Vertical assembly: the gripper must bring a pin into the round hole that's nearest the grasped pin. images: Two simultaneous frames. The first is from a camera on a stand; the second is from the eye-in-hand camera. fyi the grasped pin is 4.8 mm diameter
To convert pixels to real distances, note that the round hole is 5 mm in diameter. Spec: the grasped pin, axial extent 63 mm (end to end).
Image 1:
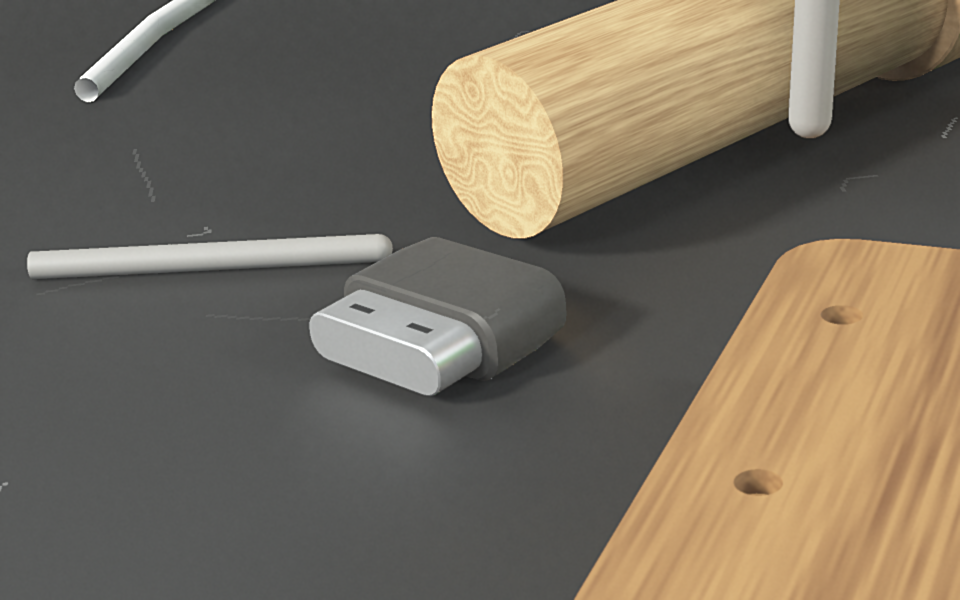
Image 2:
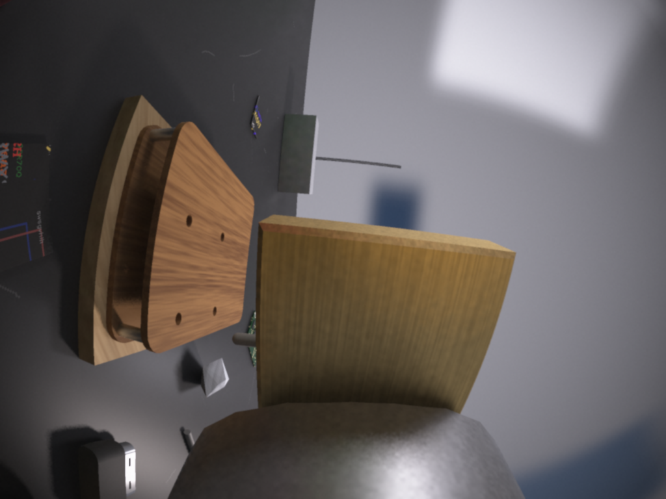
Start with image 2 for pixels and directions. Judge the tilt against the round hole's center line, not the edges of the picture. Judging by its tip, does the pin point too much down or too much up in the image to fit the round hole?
down
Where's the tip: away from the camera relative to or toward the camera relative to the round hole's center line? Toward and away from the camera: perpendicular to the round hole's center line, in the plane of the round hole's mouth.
Away
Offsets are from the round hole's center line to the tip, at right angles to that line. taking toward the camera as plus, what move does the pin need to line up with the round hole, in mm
+2 mm
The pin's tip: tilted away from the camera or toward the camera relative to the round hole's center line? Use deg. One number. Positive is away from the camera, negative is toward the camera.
1.2
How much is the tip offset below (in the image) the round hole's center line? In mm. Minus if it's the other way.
4
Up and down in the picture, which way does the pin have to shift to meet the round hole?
Up
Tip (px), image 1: (809, 136)
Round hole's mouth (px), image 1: (841, 314)
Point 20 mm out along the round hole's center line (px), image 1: (844, 159)
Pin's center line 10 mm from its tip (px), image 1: (814, 52)
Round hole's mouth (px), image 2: (178, 318)
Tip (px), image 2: (232, 338)
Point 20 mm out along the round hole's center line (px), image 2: (225, 327)
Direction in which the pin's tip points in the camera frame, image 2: [-1.00, -0.04, 0.00]
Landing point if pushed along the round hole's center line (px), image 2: (179, 328)
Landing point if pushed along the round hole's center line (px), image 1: (807, 314)
